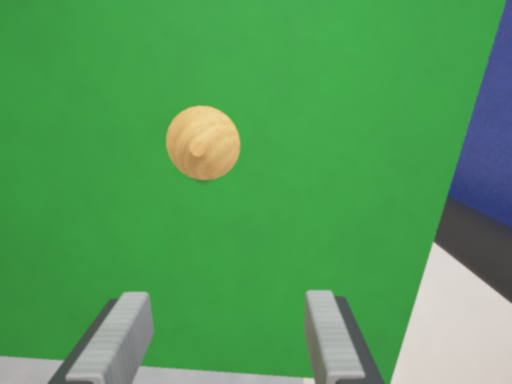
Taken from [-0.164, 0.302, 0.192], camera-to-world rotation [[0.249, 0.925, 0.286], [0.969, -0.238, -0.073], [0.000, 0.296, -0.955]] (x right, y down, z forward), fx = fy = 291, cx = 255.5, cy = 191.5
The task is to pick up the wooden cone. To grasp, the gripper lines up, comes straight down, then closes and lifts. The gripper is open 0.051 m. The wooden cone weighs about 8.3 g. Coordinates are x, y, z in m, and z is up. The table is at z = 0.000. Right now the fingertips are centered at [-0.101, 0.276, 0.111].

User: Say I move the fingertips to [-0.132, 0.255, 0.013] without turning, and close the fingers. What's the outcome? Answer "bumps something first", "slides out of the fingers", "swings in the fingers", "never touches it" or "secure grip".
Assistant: slides out of the fingers
